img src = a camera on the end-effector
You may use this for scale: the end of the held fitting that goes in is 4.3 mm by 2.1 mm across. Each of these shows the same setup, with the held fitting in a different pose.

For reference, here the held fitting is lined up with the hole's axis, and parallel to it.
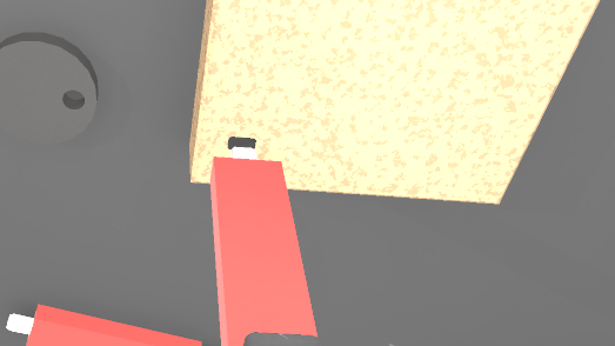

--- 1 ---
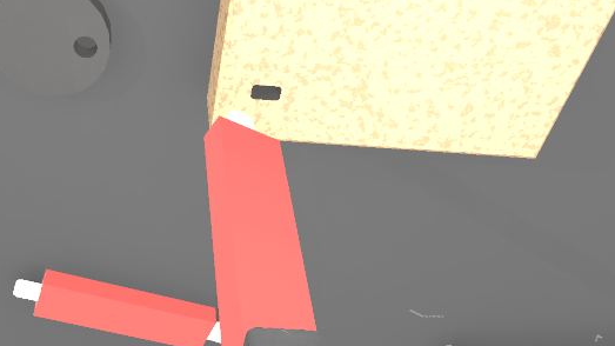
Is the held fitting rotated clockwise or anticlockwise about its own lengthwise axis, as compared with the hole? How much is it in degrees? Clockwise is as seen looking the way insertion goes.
Clockwise, 22.6°
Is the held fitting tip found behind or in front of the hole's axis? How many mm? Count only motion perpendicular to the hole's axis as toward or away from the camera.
Behind, 2.2 mm

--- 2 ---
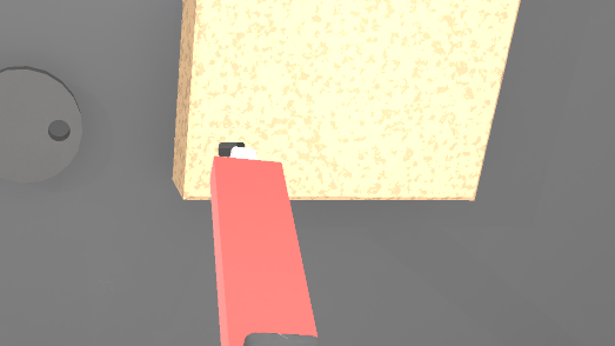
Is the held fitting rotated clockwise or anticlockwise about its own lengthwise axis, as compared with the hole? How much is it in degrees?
Clockwise, 1.4°
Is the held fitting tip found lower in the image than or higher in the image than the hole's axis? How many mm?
Higher, 0.9 mm

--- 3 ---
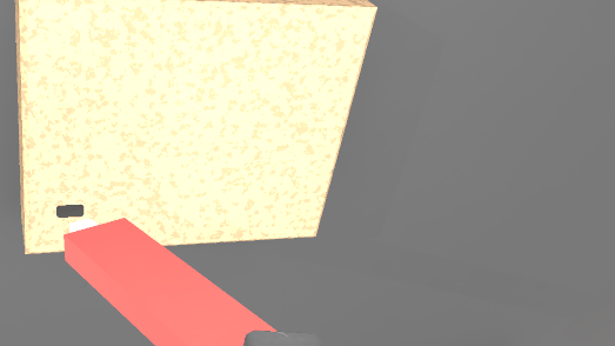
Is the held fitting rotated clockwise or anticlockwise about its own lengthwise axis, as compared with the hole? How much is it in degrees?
Anticlockwise, 1.6°
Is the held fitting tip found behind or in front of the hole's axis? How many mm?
In front, 1.7 mm

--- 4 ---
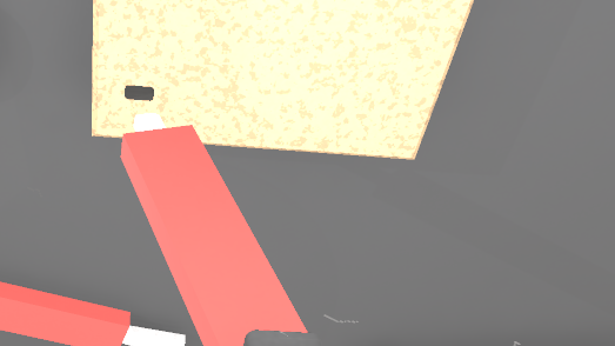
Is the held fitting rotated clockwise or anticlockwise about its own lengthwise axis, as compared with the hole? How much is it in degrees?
Clockwise, 1.0°
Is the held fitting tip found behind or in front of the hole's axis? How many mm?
Behind, 0.1 mm

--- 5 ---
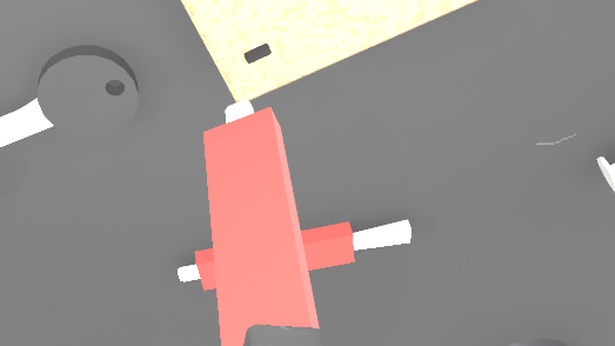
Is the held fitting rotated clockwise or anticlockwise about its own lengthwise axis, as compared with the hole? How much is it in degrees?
Clockwise, 0.9°
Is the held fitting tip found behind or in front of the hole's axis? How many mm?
In front, 4.4 mm

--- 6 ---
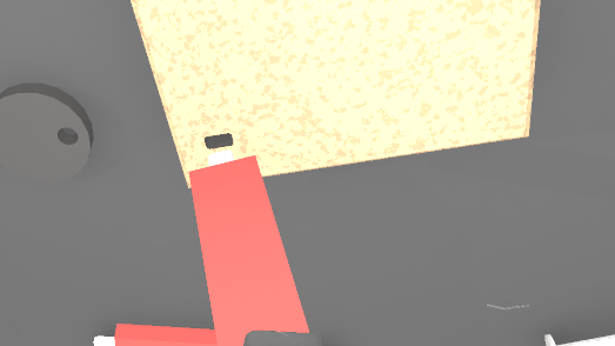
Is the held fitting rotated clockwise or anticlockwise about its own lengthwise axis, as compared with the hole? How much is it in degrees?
Clockwise, 1.0°
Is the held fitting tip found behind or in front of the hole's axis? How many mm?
Behind, 1.4 mm

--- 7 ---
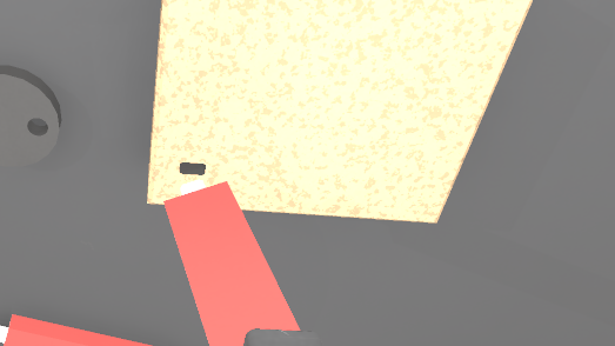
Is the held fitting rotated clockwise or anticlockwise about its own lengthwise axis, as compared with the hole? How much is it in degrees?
Anticlockwise, 18.9°
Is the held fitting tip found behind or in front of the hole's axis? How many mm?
In front, 2.1 mm
